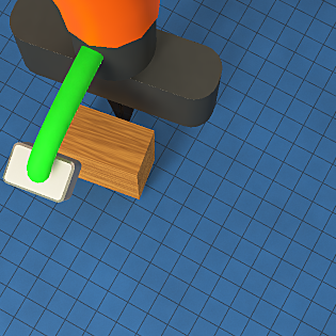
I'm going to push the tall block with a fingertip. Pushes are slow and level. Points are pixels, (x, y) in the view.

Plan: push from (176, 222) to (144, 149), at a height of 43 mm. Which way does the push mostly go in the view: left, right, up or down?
up

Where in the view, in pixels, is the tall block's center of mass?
(104, 151)

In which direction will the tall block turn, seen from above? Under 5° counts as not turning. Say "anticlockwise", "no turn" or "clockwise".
anticlockwise
